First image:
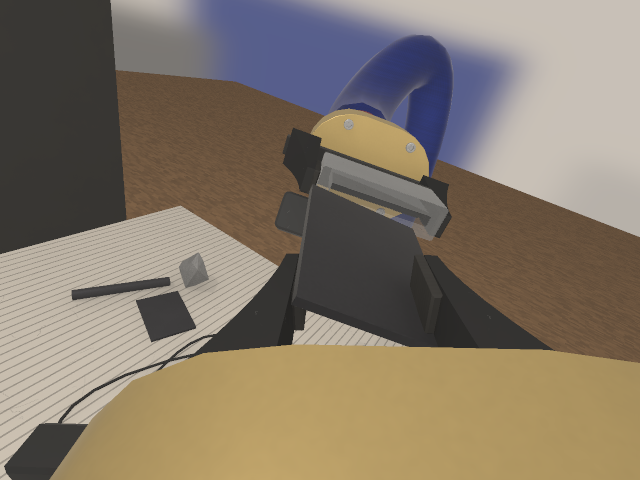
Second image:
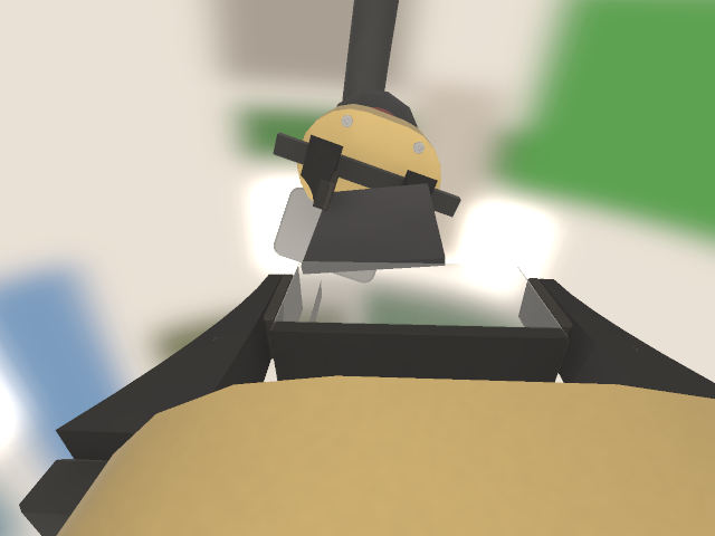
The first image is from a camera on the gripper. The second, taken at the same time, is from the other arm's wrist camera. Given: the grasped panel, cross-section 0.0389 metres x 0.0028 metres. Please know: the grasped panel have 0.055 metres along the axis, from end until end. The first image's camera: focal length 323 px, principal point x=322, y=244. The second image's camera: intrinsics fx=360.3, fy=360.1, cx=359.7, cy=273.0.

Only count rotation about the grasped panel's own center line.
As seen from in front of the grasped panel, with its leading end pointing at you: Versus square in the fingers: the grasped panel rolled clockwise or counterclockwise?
Counterclockwise
